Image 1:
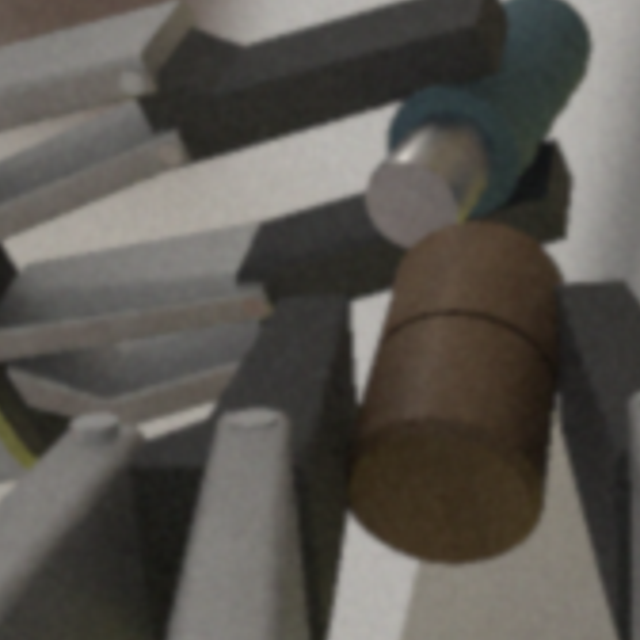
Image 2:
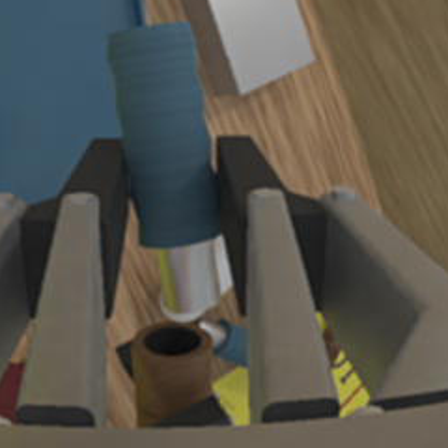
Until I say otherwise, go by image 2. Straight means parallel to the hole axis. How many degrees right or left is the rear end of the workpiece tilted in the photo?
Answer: 8° left.
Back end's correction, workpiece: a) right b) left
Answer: a
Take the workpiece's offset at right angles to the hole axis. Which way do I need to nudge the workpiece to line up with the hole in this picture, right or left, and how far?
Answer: Left, 6.2 mm
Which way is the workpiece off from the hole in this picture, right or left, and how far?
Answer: Right, 6.2 mm
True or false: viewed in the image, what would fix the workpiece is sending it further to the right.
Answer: False
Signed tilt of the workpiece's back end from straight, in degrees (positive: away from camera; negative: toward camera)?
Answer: +9°
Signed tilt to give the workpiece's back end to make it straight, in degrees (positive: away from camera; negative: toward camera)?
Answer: -9°
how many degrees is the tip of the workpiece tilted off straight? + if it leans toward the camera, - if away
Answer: +9°
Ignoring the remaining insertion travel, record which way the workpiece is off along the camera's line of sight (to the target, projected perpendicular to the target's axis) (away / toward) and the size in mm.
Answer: Toward, 11.8 mm
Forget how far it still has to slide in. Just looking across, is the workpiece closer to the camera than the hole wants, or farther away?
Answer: closer
